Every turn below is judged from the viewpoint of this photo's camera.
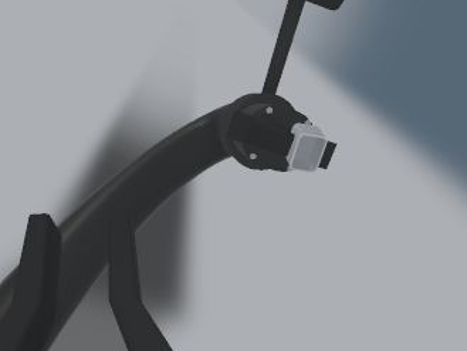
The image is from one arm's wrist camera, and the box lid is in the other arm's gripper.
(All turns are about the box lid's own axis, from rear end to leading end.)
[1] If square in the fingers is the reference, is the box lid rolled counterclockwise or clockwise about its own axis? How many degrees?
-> 8 degrees counterclockwise
